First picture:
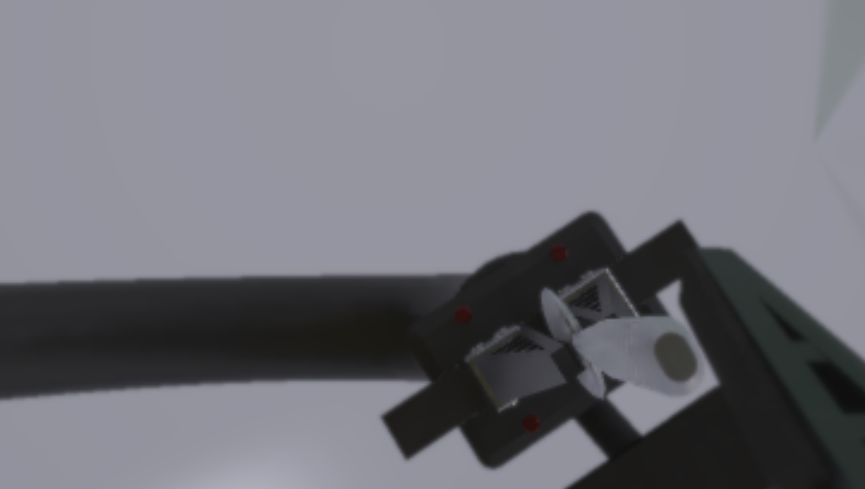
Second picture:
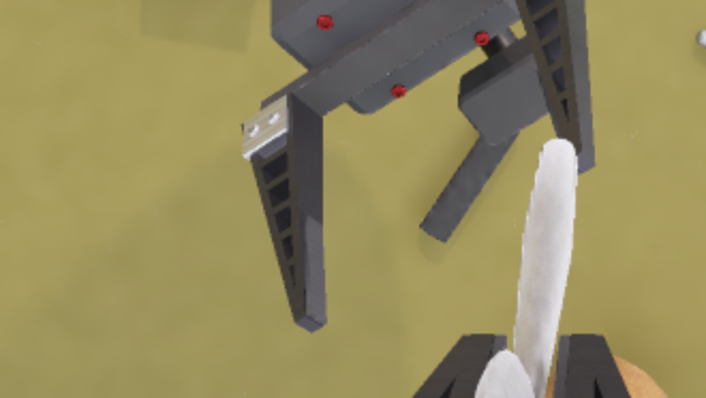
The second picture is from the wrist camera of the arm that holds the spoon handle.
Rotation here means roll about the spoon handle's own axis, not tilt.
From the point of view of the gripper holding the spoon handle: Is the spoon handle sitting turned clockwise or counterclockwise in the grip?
Counterclockwise
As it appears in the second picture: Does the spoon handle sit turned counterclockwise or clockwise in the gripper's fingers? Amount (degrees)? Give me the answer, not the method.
Counterclockwise, 6 degrees
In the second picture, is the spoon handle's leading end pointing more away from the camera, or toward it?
Away
